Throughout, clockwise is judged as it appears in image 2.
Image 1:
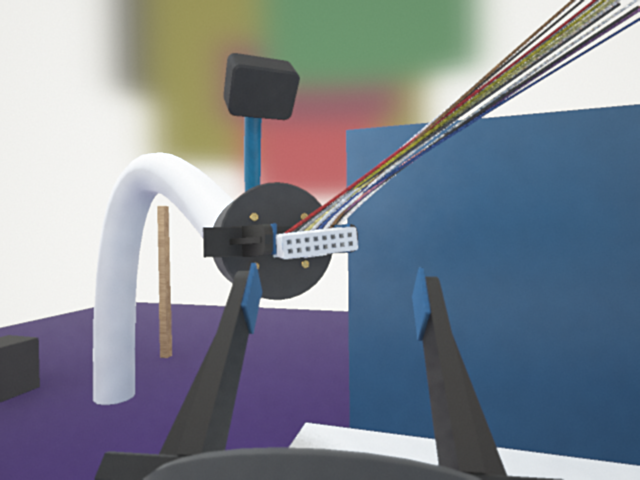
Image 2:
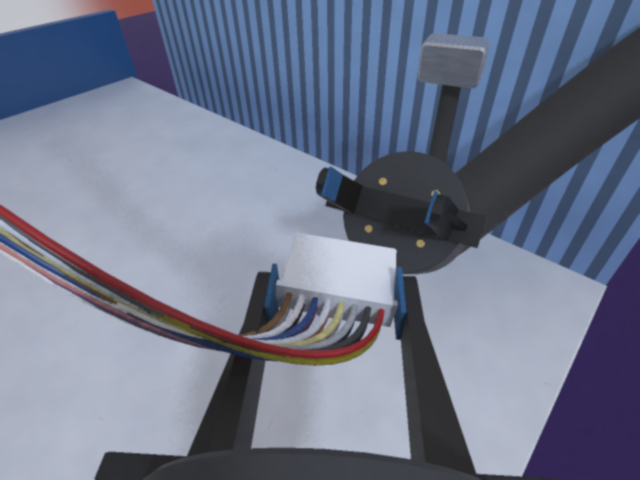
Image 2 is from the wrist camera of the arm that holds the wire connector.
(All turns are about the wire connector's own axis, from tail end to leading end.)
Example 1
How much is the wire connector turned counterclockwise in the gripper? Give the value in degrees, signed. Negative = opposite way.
-6
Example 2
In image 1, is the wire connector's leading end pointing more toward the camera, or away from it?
toward
